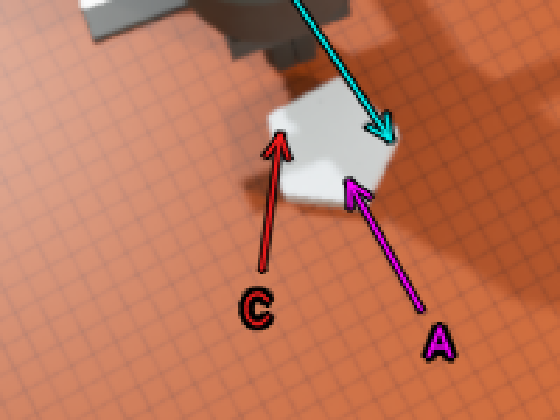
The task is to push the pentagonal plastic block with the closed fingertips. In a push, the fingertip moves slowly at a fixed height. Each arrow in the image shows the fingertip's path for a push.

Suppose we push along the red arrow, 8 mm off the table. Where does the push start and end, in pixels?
From [262, 270] to [280, 135]

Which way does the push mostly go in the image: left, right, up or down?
up

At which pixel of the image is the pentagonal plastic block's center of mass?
[331, 148]

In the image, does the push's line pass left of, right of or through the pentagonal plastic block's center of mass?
Left of it

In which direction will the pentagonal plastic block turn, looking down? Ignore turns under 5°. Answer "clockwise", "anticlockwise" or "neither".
clockwise
